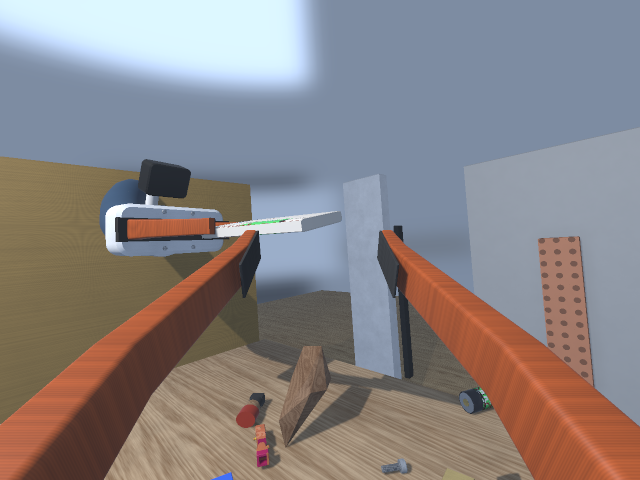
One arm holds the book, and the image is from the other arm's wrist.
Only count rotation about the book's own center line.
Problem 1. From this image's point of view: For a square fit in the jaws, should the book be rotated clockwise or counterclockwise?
Clockwise

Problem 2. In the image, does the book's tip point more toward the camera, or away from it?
Toward

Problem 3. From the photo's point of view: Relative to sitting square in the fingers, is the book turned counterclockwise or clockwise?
Counterclockwise

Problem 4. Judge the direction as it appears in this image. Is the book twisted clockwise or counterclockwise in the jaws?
Counterclockwise
